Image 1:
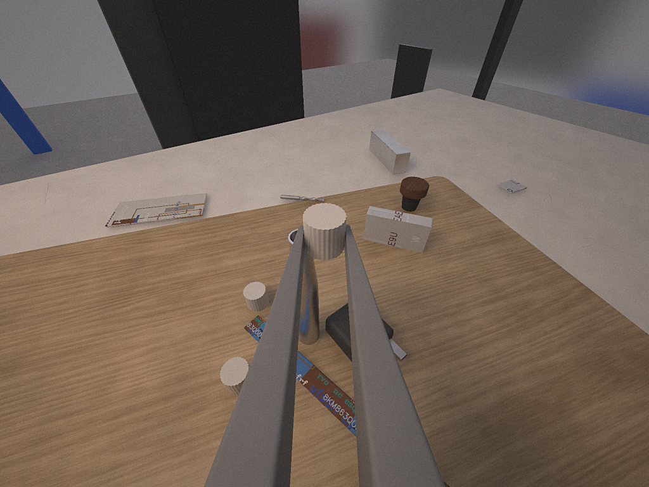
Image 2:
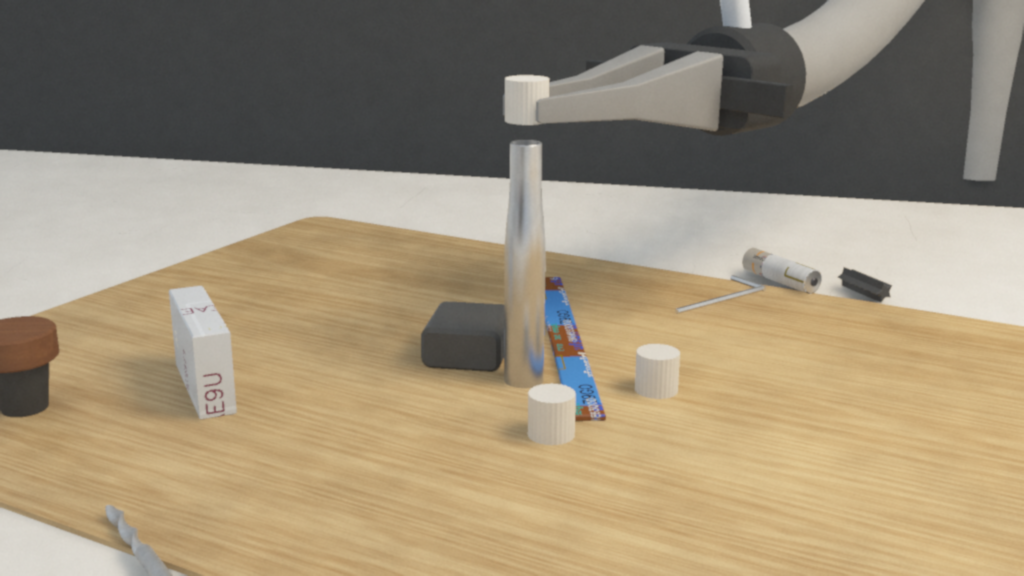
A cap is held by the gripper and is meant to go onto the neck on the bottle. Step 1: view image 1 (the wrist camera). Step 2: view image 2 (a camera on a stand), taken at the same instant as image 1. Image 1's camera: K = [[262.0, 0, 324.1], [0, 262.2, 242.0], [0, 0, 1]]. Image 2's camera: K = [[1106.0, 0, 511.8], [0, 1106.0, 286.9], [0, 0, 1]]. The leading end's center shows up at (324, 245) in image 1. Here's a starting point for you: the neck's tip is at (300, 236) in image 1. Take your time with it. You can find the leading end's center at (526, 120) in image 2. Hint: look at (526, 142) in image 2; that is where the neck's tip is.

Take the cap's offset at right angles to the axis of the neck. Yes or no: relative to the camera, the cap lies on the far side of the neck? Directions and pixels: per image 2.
Yes

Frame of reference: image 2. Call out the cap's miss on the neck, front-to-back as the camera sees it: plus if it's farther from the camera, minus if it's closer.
+18.5 mm
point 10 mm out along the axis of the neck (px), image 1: (298, 222)
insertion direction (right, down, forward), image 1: [0.00, 0.72, 0.69]
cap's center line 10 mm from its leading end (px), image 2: (526, 97)
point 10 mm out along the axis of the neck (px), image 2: (526, 119)
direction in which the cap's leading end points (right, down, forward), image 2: [-0.01, 0.95, 0.32]
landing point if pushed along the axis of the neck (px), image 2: (526, 134)
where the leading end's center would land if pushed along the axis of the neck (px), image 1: (324, 254)
